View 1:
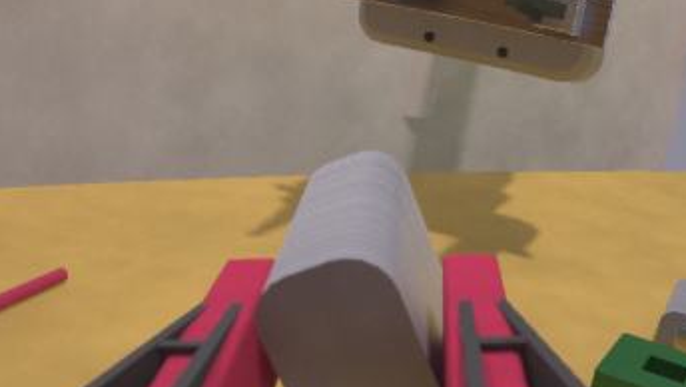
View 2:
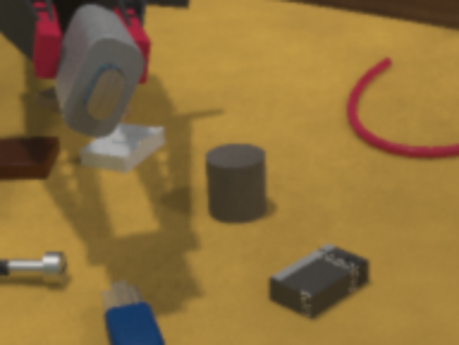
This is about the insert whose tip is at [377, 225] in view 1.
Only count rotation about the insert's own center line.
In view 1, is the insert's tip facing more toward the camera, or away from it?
Away

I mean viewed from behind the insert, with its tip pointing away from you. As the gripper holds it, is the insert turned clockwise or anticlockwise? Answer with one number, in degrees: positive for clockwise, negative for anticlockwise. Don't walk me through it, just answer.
-19

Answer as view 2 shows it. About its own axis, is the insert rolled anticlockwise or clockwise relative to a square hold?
Clockwise

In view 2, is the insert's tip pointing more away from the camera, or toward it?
Toward
